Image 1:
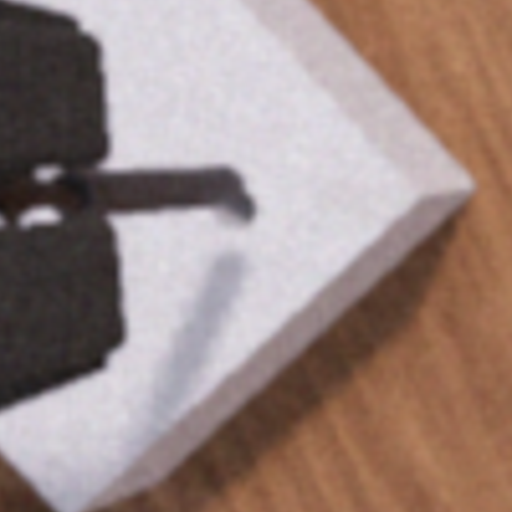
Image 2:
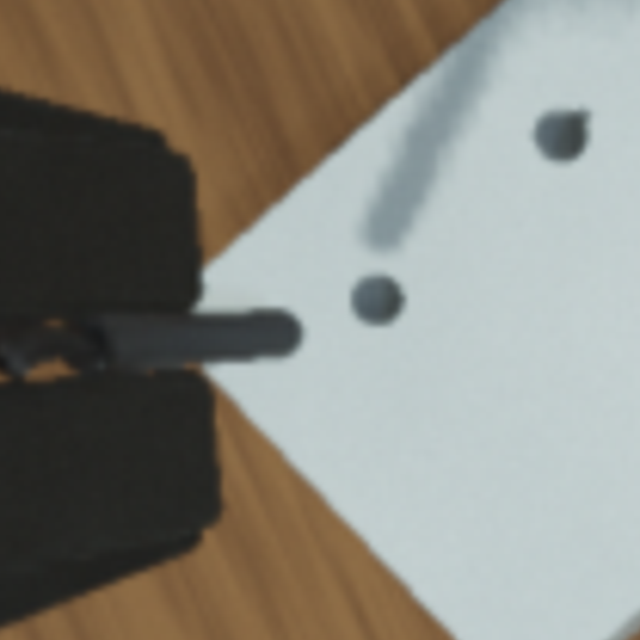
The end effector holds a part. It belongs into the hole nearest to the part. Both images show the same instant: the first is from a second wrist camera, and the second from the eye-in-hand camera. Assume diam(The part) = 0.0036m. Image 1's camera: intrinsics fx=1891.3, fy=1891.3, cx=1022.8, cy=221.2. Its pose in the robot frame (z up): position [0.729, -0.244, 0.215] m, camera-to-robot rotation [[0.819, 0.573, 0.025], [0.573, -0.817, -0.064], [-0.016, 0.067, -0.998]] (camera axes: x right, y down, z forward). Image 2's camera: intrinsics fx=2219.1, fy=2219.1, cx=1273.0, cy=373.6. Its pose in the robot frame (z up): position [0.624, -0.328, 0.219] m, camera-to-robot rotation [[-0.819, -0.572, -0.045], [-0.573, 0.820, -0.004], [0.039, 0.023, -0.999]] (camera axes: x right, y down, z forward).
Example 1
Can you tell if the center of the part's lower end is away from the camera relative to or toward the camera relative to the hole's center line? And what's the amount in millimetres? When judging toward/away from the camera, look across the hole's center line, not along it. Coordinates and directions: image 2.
away, 3.4 mm
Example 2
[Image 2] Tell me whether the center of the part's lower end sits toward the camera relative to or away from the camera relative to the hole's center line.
away
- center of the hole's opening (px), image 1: [235, 208]
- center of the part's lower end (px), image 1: [226, 186]
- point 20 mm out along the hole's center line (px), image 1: [125, 224]
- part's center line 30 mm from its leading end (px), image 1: [46, 197]
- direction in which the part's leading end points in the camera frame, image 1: [-0.01, -0.04, 1.00]
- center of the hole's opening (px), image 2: [377, 300]
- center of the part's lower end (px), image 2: [280, 333]
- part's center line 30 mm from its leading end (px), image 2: [56, 347]
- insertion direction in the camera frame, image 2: [-0.04, -0.02, 1.00]
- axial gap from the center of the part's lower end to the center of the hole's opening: 9.4 mm
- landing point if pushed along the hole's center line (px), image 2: [331, 333]
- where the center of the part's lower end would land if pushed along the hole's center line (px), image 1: [272, 180]
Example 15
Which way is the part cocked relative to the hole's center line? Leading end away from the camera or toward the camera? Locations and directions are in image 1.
away
